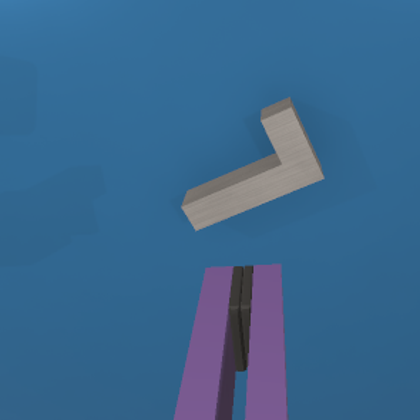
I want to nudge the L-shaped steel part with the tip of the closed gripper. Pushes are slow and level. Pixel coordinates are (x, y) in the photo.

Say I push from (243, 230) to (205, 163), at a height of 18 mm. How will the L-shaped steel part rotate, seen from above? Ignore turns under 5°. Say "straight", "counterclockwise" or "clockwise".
clockwise
